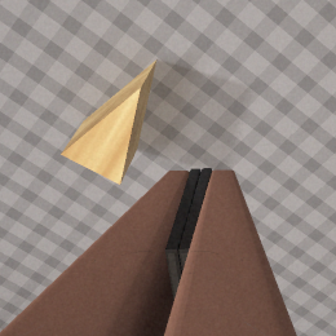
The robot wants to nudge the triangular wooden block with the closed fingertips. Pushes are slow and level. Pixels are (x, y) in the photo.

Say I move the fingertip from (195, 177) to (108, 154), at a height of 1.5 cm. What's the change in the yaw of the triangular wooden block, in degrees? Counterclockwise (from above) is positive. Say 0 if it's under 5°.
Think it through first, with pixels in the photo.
In the photo, it goes mostly left.
The center of mass is at (116, 126).
The push's line passes below the center of mass.
Pushing left, below the center of mass, turns it clockwise.
Answer: -46
